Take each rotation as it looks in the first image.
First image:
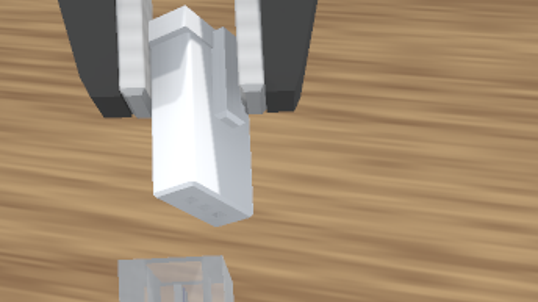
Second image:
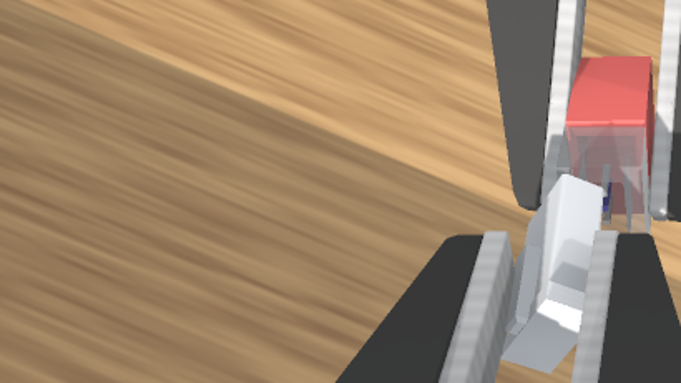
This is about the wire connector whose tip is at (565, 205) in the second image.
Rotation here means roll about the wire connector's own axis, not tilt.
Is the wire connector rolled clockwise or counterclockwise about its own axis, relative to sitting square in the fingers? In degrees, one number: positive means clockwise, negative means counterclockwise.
-31.6
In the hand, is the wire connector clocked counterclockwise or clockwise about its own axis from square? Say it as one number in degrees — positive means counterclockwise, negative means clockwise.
31.6
